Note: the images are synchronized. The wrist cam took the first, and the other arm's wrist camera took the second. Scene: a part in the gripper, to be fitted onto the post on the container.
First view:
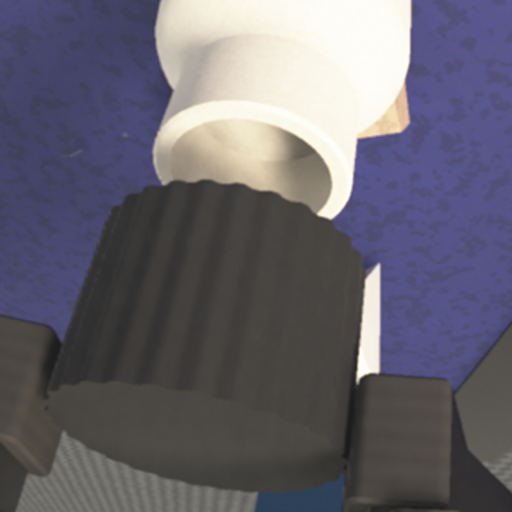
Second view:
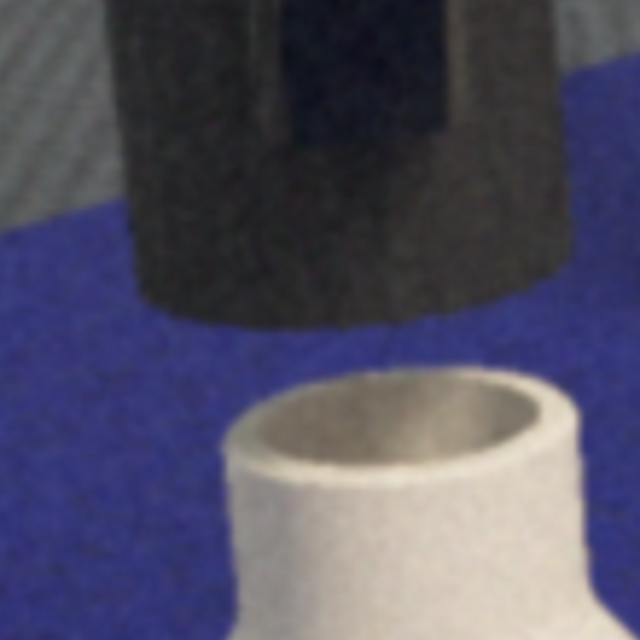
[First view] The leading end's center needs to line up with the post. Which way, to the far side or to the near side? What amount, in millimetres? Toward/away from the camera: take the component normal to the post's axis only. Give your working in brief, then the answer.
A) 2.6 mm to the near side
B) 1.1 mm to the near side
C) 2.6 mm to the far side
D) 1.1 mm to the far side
The first view: leading end at (232, 265), post at (249, 177)
The second view: leading end at (355, 265), post at (399, 419)
Let g be the gap along the axis, d the offset away from the first view's camera, and s the offset to the right in the first view
s ≈ 0.4 mm
In the first view it looks 12.0 mm out along the axis: 0.77 g + 0.64 d = 12.0
In the second view it looks -2.6 mm across the axis (right is positive): -0.99 d - 0.11 s = -2.6
Solving: g = 13.4 mm, d = 2.6 mm
Answer: A
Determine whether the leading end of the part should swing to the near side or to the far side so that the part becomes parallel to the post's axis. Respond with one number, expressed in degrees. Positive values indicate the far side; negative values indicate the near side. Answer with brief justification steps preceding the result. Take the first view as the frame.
If it were straight, the part would be seen about 57° from end-on
It's seen about 58° from end-on
Its tail end leans 58 - 57 = 1° to the far side, so its leading end points to the near side
Answer: 1
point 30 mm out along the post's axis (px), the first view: (205, 366)
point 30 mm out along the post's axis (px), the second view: (370, 62)
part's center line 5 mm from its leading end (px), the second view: (349, 206)
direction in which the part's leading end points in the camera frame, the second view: [0.08, 0.96, 0.28]
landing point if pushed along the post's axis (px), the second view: (368, 422)
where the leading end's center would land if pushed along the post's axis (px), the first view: (250, 189)
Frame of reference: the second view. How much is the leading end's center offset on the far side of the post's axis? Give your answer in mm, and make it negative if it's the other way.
-0.1
